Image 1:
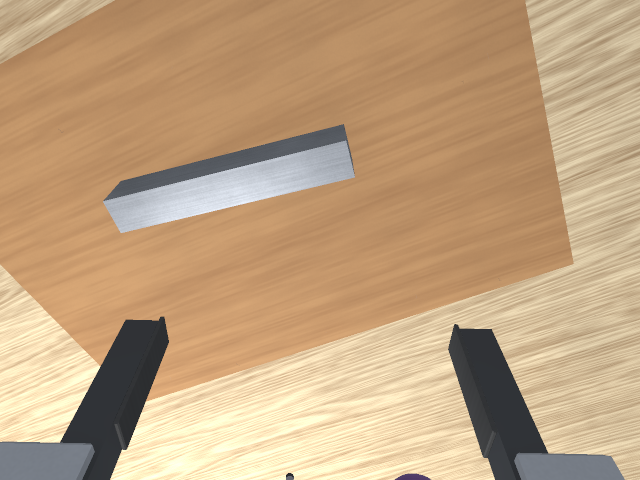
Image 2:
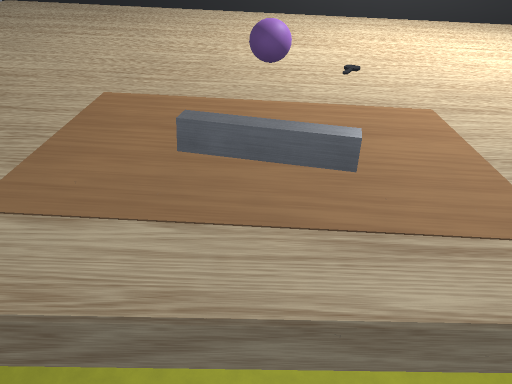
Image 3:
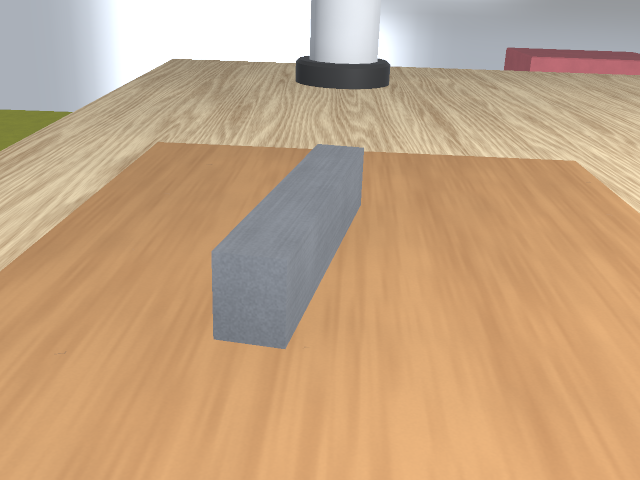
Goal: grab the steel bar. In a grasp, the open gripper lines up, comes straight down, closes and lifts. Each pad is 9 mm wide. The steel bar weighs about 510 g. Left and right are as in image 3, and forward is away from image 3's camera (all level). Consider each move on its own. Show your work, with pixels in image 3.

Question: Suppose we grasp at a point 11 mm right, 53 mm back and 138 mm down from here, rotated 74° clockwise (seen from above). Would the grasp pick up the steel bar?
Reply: Open fingertips: (251, 235) and (478, 261)
Their height above the table: 6 mm
Way in: clear.
The fingers overlap it by 19 mm from their tips.
Width at the pads: 19 mm
Once gripped, the pads press on it head-on.
Weight: about 510 g
Center of mass: (305, 222), 2 mm horizontally from the middle of where it's gripped
The pads can hold that.
Answer: Yes

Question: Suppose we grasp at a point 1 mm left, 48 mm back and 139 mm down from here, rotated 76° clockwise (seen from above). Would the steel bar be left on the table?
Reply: Open fingertips: (219, 233) and (439, 260)
Their height above the table: 5 mm
Way in: clear.
The fingers overlap it by 20 mm from their tips.
Width at the pads: 19 mm
Once gripped, the pads press on it head-on.
Weight: about 510 g
Center of mass: (305, 222), 0 mm horizontally from the middle of where it's gripped
The pads can hold that.
Answer: No.

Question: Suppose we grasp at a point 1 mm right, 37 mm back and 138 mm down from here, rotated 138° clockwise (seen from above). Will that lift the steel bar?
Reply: Open fingertips: (307, 199) and (361, 275)
Their height above the table: 6 mm
Way in: a finger hits the steel bar at (308, 155).
Answer: No

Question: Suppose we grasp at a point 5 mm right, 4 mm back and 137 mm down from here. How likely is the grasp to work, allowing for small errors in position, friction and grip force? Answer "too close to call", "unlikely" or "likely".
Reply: Open fingertips: (289, 227) and (378, 178)
Their height above the table: 8 mm
Way in: a finger hits the steel bar at (283, 180).
Answer: unlikely

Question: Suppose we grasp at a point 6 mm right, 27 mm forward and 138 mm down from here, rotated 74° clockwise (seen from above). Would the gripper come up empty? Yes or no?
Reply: Open fingertips: (257, 175) and (428, 192)
Their height above the table: 6 mm
Way in: clear.
Between the pads: nothing. They close 5 mm to the side of it.
Answer: Yes
